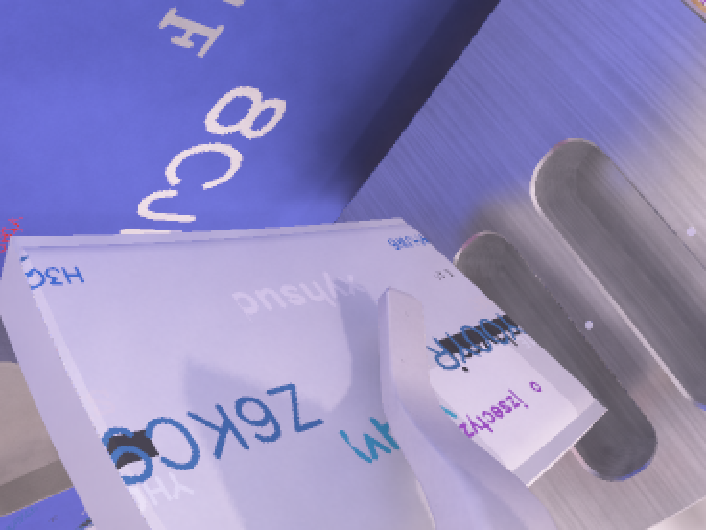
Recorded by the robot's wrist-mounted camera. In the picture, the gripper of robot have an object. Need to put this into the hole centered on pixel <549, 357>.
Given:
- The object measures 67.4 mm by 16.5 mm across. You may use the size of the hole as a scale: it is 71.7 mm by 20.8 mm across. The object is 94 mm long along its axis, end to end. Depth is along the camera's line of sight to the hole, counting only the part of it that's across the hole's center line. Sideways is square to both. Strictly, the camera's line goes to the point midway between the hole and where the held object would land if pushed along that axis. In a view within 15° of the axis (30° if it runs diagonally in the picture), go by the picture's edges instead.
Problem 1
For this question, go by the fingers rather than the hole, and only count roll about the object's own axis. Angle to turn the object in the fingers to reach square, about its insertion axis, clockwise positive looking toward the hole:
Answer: +11°
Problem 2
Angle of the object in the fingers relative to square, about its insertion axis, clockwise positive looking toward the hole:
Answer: -11°
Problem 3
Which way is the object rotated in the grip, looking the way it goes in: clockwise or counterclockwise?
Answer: counterclockwise
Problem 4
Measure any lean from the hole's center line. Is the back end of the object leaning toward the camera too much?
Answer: Yes
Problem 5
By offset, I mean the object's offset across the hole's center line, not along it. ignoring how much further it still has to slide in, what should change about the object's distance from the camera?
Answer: make it closer
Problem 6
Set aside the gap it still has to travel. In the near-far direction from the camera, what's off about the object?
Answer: It's too far from the camera.
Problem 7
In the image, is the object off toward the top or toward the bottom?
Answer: Top
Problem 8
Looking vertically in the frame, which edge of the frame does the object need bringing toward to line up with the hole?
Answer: The bottom edge
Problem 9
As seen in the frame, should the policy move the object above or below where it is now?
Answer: Below
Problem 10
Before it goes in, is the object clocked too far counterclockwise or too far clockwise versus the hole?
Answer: counterclockwise
